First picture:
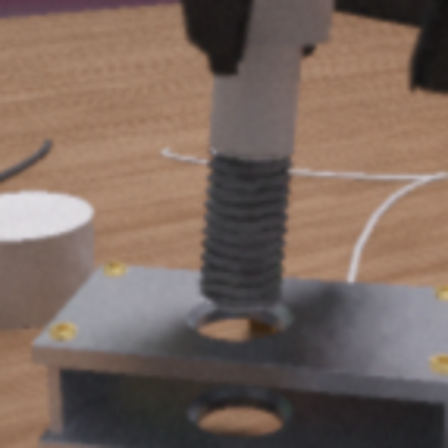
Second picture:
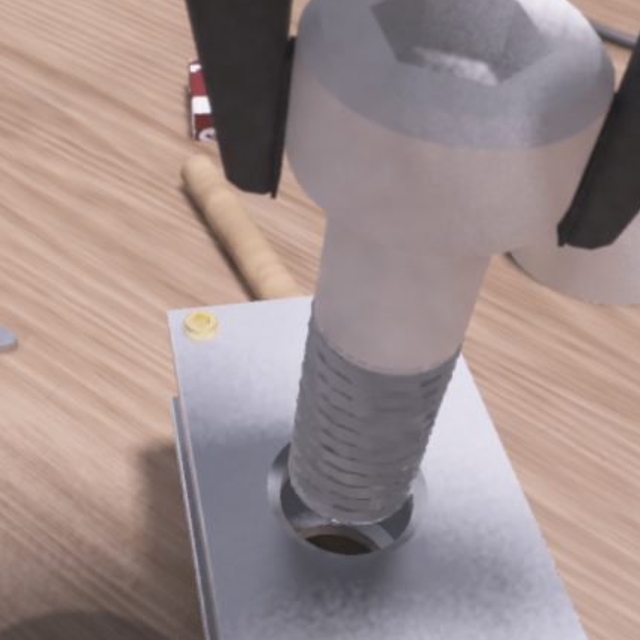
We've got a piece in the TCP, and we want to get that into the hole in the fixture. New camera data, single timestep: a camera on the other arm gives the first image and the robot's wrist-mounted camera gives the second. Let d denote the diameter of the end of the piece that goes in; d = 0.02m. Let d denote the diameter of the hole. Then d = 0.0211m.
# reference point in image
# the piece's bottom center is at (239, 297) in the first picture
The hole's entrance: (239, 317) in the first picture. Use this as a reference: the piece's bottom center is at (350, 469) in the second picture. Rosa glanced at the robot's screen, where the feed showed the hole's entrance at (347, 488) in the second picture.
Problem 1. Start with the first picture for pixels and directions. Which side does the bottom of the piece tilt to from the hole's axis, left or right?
Left
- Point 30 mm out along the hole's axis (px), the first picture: (238, 195)
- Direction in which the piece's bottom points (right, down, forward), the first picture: [-0.06, 0.97, 0.25]
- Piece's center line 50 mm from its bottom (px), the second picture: (408, 237)
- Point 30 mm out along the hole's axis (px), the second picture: (369, 358)
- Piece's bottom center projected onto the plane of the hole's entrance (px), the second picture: (347, 488)
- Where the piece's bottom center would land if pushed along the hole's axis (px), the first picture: (239, 317)
